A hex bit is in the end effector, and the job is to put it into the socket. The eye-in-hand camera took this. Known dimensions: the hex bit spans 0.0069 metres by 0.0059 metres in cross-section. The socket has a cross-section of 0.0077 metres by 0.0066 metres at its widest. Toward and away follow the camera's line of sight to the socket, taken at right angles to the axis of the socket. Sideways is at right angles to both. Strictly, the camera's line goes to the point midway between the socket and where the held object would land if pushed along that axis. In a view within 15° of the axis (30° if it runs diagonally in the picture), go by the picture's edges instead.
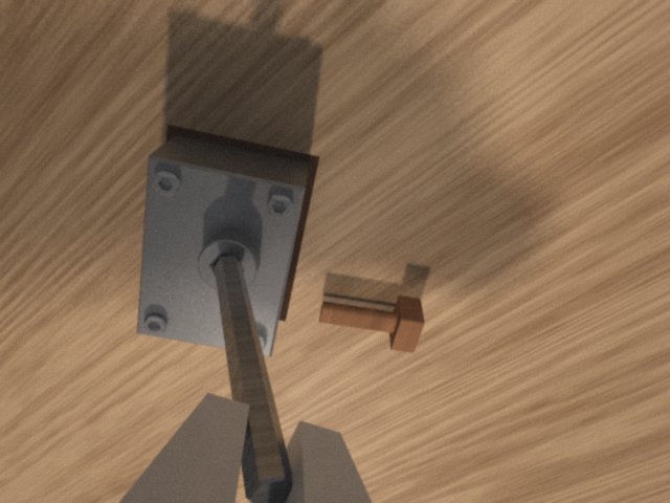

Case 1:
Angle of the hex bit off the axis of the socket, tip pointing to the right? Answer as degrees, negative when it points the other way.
-15

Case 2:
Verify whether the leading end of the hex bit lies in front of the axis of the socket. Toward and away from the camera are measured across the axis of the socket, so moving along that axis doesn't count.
Yes

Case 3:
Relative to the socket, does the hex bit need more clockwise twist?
Yes.

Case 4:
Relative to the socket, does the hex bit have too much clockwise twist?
No.
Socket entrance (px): [227, 267]
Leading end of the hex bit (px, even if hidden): [228, 266]
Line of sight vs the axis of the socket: 28 degrees
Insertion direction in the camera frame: [-0.01, -0.41, 0.91]
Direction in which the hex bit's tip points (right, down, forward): [-0.27, -0.43, 0.86]
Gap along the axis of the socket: 1 mm
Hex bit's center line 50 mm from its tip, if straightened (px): [170, 402]
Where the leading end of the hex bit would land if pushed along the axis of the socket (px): [229, 263]
